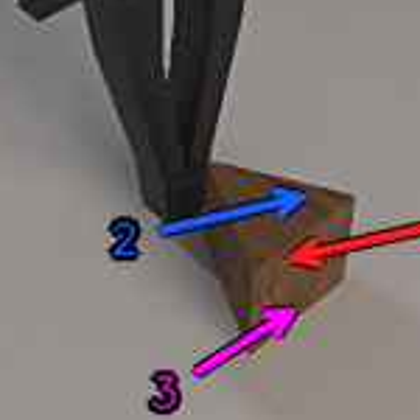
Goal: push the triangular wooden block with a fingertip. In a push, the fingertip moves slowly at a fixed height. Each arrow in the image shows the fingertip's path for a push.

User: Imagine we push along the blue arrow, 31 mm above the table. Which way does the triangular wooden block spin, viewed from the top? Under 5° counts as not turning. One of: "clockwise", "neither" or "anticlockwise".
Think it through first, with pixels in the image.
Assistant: The push goes from [163, 229] to [300, 197].
In the image, it goes mostly right.
The center of mass is at [268, 251]. Projected to the push's height, it's at [269, 231].
The push's line passes above the center of mass.
Pushing right, above the center of mass, turns it clockwise.
Answer: clockwise
